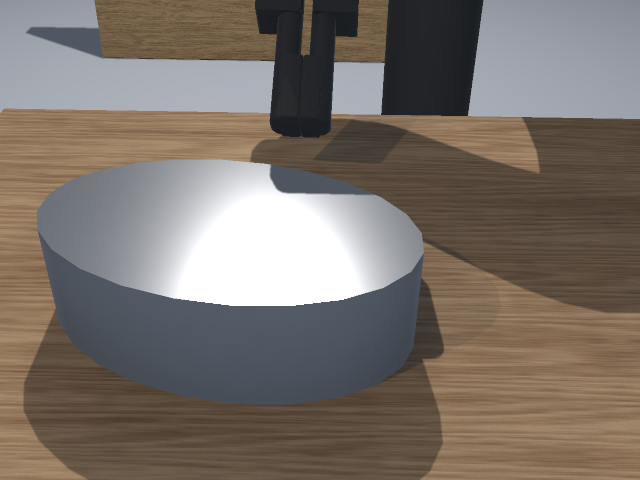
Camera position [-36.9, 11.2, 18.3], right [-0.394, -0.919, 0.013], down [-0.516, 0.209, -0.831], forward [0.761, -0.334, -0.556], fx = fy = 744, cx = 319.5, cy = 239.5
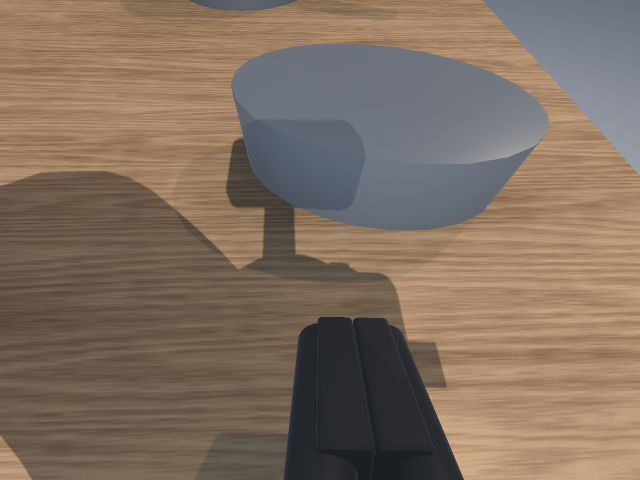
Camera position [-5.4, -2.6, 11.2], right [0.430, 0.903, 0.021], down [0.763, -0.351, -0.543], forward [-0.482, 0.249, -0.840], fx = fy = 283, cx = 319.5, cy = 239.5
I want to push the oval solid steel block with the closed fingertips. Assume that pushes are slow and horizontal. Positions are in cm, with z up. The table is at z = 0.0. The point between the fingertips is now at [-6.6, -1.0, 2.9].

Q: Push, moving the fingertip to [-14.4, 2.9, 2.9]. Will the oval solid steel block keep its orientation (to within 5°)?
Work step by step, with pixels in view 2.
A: The push goes from [350, 348] to [340, 143].
In view 2, it goes mostly up.
The center of mass is at [374, 132]. Projected to the push's height, it's at [377, 118].
The push's line passes left of the center of mass.
Pushing up, left of the center of mass, turns it clockwise.
Answer: No
